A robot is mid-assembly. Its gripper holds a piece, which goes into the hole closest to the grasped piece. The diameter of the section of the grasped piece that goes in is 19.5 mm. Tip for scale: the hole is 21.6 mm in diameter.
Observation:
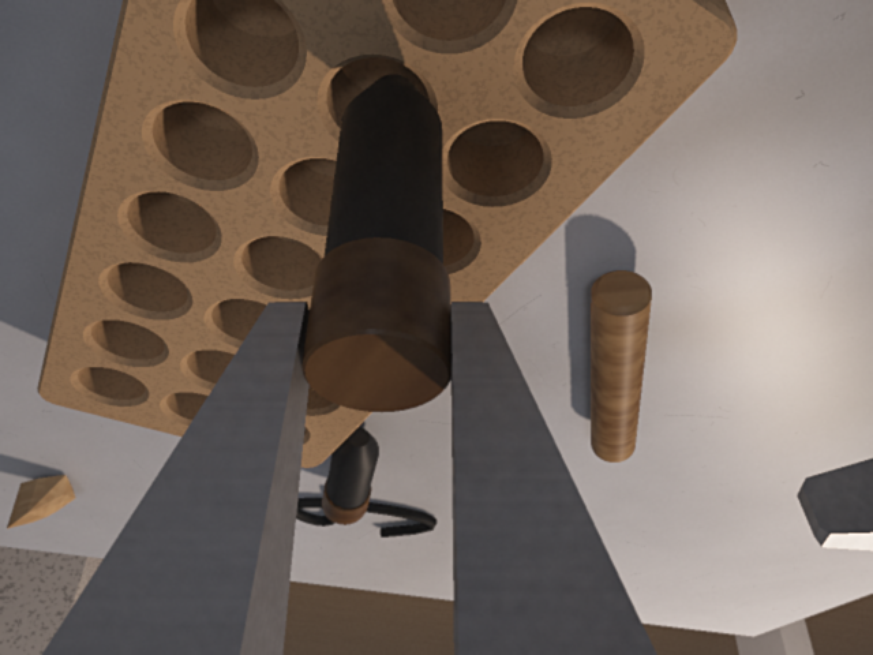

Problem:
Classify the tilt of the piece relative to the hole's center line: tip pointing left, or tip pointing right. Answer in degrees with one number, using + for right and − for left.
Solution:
-1.5
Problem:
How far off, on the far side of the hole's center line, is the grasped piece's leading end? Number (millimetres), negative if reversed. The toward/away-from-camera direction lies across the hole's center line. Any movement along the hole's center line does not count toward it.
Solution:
-4.5
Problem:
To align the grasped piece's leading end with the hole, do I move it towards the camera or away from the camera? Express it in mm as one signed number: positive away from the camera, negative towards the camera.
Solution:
4.5
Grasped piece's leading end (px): [394, 93]
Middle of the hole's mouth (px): [377, 109]
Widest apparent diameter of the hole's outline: 105 px
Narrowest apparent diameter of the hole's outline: 87 px
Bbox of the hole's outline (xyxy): [325, 62, 429, 150]
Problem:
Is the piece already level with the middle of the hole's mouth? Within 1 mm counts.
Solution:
Yes
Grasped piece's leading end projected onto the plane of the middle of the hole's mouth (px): [394, 92]
